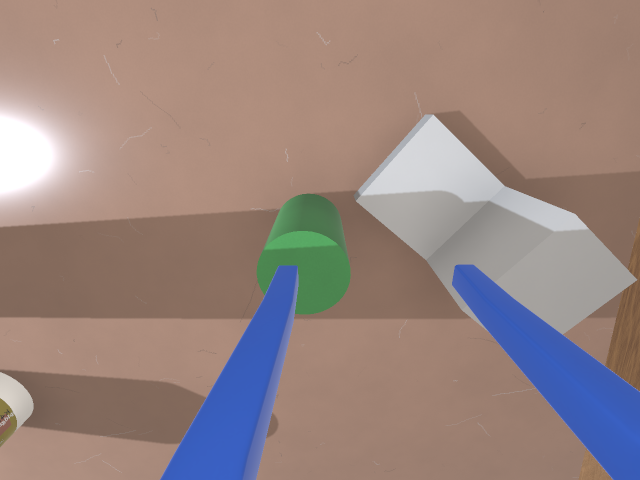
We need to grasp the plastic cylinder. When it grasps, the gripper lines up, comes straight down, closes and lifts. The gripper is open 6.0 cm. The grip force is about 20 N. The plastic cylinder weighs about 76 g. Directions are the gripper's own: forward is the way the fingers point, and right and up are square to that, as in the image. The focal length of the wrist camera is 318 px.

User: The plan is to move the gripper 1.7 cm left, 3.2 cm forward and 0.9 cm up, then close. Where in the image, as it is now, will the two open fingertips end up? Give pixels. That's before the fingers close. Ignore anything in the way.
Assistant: [266, 226] and [394, 225]

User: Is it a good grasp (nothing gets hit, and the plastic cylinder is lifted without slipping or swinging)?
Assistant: No.
